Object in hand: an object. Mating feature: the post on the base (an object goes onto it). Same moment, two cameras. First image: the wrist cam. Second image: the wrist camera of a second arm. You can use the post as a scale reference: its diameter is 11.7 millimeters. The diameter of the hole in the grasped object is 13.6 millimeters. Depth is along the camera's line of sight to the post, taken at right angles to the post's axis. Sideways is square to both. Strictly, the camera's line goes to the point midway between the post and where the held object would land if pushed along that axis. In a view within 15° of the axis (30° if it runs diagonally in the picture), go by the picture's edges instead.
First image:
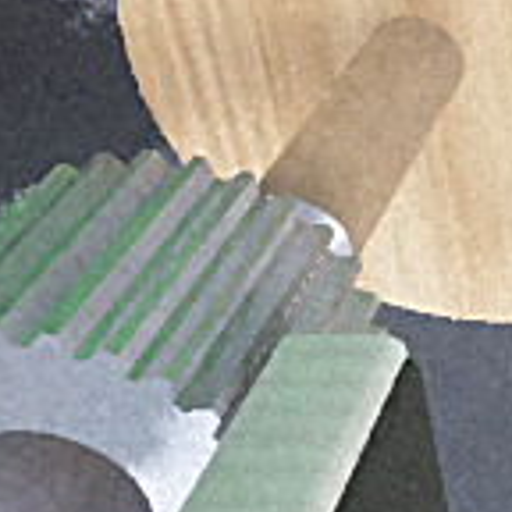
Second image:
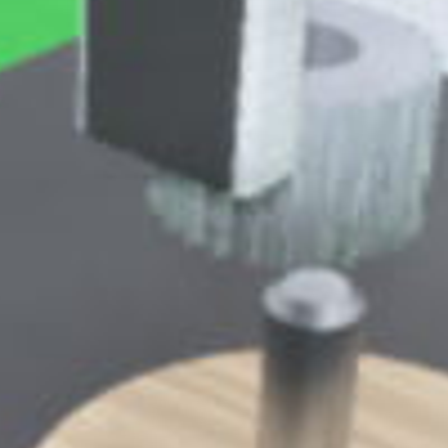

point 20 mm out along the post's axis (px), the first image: (165, 433)
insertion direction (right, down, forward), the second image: [-0.09, 0.90, 0.42]
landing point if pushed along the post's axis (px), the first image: (252, 226)
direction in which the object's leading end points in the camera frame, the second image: [-0.09, 0.90, 0.42]
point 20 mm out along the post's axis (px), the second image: (329, 132)
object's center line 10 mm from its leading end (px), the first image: (126, 401)
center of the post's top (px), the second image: (316, 286)
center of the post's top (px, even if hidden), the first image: (279, 262)

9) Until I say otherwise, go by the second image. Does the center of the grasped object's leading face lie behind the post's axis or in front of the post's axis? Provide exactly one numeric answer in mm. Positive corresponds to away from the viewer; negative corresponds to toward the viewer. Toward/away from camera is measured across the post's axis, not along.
+0.8

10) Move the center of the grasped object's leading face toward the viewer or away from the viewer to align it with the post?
toward

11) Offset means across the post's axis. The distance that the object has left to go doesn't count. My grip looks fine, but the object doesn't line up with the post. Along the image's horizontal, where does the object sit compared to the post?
To the left of it.

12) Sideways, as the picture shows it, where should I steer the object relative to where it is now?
Further right
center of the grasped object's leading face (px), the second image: (286, 199)
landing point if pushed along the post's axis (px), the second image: (280, 279)
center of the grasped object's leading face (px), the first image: (193, 308)
